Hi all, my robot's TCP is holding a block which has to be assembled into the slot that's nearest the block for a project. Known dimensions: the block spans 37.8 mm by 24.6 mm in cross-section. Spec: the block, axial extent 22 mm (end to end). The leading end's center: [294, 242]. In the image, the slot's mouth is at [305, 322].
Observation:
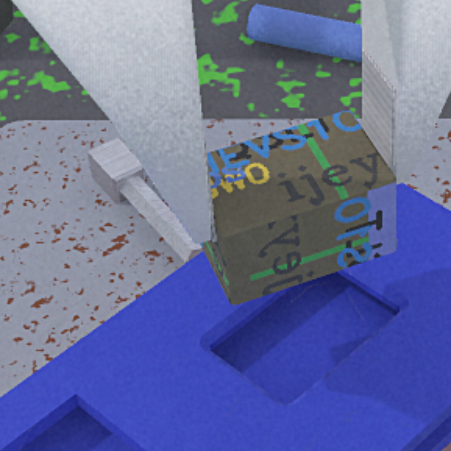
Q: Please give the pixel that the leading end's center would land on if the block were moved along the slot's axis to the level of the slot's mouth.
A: [298, 317]
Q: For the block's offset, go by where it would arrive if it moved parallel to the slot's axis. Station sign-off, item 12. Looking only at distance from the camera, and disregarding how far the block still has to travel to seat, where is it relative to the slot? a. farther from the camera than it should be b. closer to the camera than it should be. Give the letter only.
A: a
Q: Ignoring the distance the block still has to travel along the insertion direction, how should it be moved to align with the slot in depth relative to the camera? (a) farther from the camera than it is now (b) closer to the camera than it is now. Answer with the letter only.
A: b
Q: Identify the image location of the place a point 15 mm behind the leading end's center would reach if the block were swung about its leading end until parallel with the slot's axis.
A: [292, 190]
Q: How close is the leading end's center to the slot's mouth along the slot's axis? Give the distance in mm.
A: 23.9 mm
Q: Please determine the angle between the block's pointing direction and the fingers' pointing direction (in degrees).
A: 2
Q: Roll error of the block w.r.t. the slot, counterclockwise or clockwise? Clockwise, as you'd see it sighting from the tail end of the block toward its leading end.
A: clockwise
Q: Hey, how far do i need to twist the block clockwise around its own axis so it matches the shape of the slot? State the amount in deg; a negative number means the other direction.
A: -24
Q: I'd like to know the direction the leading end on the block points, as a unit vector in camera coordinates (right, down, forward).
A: [0.03, 0.69, 0.72]
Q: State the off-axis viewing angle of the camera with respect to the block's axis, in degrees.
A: 44
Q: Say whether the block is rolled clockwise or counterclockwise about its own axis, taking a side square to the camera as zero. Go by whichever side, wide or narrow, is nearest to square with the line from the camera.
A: counterclockwise
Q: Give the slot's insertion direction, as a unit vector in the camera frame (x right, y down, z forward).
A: [0.01, 0.71, 0.71]
